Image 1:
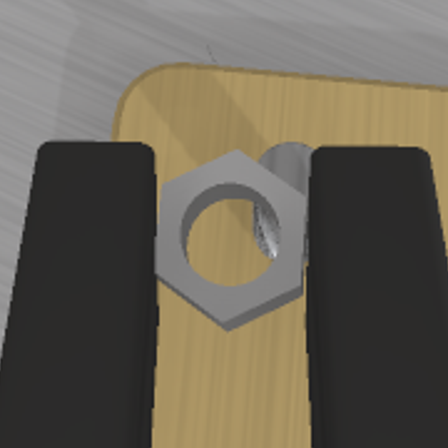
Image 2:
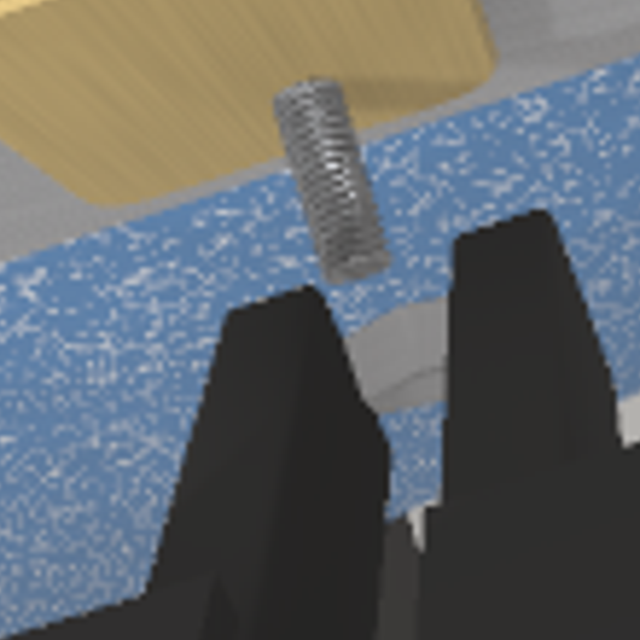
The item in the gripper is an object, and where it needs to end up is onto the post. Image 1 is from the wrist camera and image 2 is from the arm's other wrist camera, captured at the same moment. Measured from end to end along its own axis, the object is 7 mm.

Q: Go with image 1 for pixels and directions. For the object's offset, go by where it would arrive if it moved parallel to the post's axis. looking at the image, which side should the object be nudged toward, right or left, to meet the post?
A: right
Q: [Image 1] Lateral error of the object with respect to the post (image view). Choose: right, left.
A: Left
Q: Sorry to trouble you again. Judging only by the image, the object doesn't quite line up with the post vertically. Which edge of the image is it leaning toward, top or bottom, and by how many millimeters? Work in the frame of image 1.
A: Bottom, 8.4 mm
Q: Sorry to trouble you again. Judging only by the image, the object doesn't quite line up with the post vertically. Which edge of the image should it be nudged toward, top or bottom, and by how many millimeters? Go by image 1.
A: Top, 8.4 mm
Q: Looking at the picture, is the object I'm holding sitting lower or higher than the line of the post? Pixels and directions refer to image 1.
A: lower
